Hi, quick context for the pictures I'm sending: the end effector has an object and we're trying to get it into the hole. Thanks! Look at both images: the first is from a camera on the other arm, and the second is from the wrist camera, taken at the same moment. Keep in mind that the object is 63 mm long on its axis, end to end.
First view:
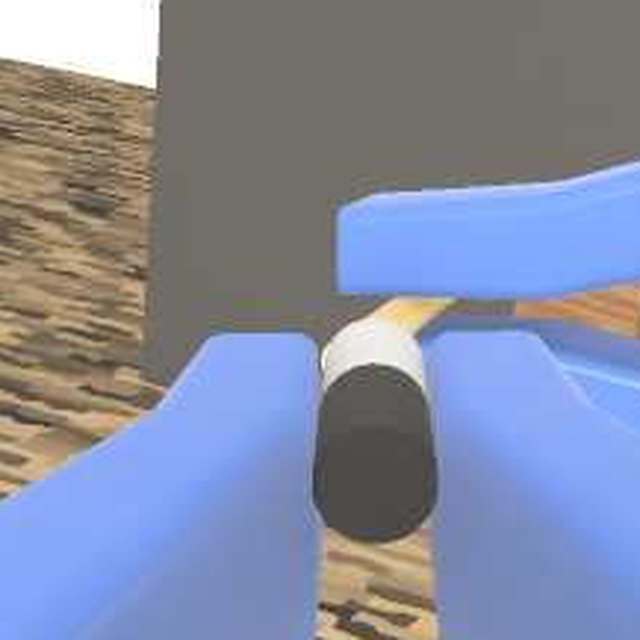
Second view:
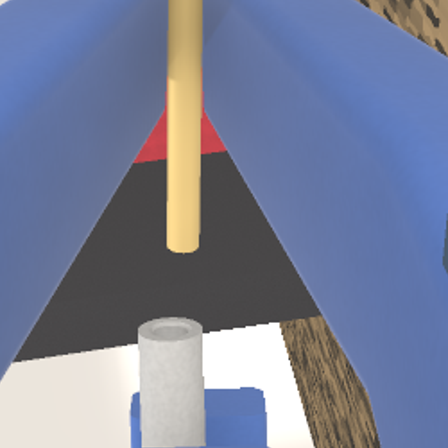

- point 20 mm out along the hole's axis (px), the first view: (373, 322)

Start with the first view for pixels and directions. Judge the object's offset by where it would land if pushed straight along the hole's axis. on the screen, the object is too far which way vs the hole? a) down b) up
a

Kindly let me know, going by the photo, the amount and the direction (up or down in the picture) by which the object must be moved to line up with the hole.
Up, 2.1 mm

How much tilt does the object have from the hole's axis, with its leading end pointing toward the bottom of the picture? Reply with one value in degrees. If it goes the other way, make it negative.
-2

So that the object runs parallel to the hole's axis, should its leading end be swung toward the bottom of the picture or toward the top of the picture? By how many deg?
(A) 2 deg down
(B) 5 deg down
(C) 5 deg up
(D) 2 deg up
A
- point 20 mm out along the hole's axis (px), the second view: (165, 189)
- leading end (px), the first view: (344, 362)
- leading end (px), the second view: (183, 244)
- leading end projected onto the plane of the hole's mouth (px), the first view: (342, 390)
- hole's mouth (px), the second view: (170, 329)
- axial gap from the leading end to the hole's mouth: 11.2 mm
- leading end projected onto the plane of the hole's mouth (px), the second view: (185, 321)
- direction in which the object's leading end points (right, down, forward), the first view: [-0.20, 0.27, -0.94]

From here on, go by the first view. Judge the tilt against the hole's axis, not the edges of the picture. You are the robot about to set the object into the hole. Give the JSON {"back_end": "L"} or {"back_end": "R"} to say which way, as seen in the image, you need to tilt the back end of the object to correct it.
{"back_end": "L"}

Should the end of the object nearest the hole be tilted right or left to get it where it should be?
right
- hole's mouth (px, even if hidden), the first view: (373, 367)
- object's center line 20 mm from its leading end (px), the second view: (184, 115)
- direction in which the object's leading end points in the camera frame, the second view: [-0.01, 0.95, 0.32]
